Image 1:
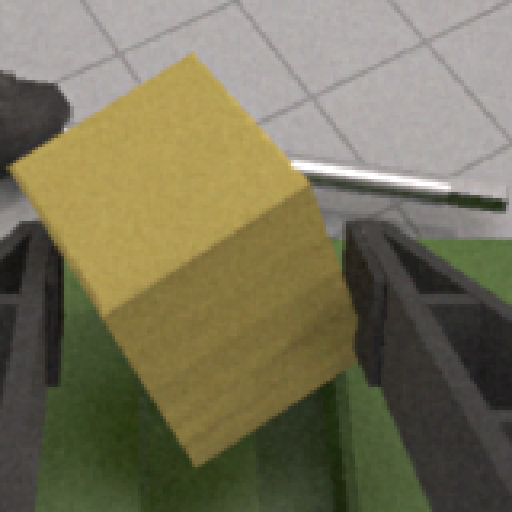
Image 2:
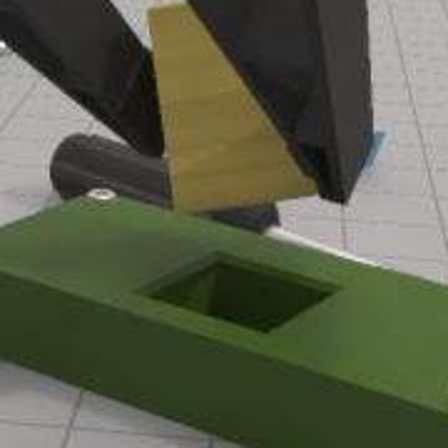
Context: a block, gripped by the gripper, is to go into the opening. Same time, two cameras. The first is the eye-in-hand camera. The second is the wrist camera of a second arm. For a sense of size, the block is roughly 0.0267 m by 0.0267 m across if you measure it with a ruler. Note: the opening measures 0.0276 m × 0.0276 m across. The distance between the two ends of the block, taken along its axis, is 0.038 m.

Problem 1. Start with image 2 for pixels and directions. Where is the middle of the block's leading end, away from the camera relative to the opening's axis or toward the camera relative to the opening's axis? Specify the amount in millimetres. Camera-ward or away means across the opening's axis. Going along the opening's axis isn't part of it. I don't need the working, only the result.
6.8 mm away
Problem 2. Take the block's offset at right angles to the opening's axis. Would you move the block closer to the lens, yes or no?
Yes
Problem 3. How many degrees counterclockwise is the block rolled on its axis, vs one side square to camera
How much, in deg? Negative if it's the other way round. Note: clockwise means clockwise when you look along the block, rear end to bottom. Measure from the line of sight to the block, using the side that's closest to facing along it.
-4
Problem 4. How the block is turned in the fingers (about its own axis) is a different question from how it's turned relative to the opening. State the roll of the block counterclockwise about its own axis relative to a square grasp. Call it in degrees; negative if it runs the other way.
27
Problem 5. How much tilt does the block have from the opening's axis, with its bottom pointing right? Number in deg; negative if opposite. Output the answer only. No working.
12
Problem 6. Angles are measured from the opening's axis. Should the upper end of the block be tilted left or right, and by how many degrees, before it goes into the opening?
Right, 12 degrees
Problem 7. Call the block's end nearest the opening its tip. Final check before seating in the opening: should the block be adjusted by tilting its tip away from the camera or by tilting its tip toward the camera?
It should be adjusted by tilting its tip 17° away from the camera.
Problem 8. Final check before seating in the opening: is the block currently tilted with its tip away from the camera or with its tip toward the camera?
It is tilted with its tip 17° toward the camera.
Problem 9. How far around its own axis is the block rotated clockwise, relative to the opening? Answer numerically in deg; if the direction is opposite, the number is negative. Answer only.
-28
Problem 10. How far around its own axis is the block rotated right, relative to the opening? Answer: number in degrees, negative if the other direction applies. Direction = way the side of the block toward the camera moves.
28
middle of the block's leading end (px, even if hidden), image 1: (233, 340)
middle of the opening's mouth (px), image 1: (245, 425)
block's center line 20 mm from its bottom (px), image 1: (192, 260)
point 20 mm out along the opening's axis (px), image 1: (258, 372)
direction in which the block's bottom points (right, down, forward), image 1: [0.32, 0.62, 0.71]
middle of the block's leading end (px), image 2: (251, 203)
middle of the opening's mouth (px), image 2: (239, 289)
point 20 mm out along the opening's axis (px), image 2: (246, 191)
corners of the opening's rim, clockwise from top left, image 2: (141, 291), (218, 254), (335, 287), (263, 329)
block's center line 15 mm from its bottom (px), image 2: (240, 125)
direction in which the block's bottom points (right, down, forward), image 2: [0.14, 0.98, 0.14]
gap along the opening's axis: 15.5 mm
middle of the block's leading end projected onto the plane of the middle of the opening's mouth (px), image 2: (245, 277)
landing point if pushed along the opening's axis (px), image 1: (224, 383)
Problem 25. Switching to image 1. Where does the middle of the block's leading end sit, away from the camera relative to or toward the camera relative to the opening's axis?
away
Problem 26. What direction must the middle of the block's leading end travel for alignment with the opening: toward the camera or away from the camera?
toward
